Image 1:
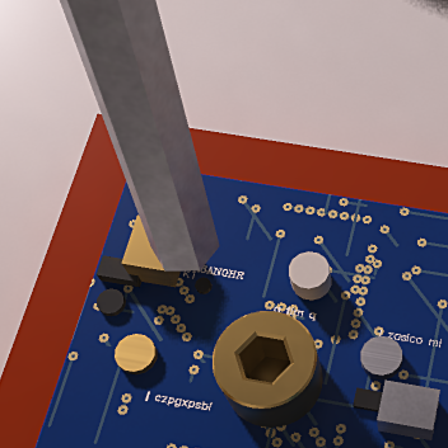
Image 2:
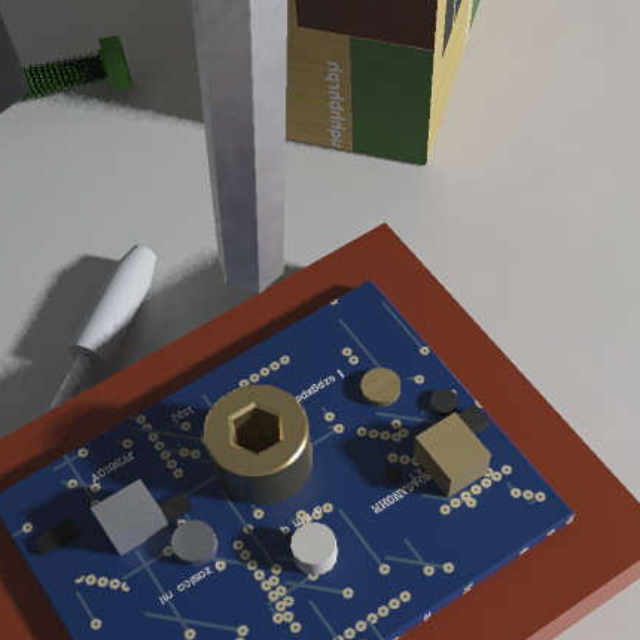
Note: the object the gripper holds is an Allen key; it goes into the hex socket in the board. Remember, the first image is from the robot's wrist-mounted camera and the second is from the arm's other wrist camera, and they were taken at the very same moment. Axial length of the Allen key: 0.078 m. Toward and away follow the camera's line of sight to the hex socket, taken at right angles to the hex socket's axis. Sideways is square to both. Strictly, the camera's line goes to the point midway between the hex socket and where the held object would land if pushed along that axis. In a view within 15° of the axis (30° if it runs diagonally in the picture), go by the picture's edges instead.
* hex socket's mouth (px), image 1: (264, 357)
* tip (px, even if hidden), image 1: (186, 249)
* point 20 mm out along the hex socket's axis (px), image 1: (244, 311)
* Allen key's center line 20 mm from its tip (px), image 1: (152, 142)
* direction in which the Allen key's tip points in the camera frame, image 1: [-0.01, 0.50, 0.87]
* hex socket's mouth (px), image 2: (255, 428)
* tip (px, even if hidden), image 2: (250, 266)
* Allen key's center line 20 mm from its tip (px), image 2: (246, 172)
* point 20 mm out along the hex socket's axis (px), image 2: (240, 363)
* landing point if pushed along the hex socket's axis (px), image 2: (278, 414)
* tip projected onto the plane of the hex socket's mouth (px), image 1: (237, 354)
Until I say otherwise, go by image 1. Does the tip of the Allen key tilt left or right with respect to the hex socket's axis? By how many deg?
left, 5°
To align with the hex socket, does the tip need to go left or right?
right
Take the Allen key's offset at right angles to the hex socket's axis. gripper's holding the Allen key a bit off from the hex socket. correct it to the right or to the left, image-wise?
to the right
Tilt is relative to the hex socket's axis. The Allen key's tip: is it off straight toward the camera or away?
Toward, by 8°.
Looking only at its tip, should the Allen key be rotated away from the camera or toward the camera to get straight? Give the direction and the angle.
Away from the camera, 8°
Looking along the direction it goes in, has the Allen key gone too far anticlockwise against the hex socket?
Yes
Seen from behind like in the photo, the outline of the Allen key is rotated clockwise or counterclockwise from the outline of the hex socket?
counterclockwise
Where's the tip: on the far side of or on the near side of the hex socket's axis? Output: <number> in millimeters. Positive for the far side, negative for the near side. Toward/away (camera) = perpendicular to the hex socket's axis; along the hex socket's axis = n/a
2.7
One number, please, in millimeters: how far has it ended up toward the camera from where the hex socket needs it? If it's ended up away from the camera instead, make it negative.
-2.7 mm
